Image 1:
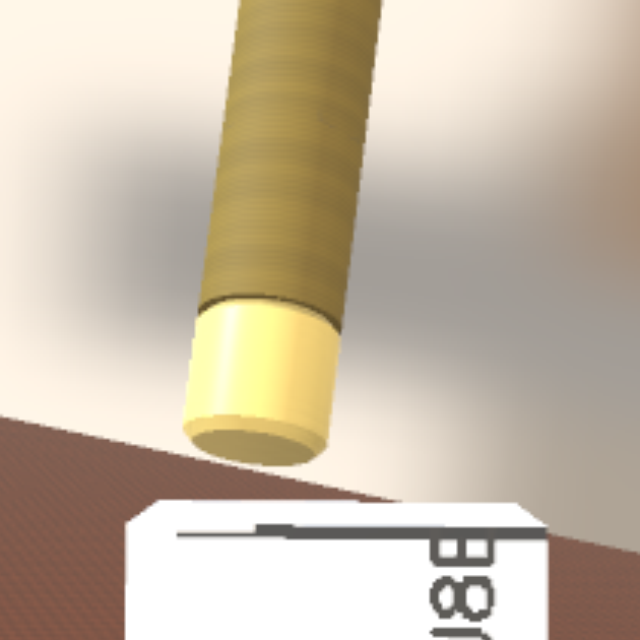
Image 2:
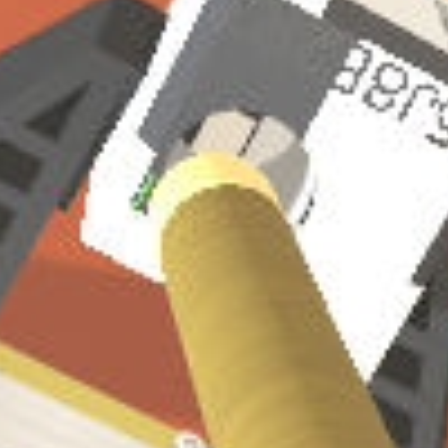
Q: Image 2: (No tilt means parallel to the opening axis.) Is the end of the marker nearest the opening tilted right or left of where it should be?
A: left

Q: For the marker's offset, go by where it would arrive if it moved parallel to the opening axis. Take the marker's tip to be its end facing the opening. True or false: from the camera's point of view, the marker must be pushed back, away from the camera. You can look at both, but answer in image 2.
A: False

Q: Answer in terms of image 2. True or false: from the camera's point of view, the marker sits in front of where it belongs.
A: False

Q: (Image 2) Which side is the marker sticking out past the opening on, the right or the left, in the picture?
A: left

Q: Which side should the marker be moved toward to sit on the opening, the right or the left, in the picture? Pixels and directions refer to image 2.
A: right
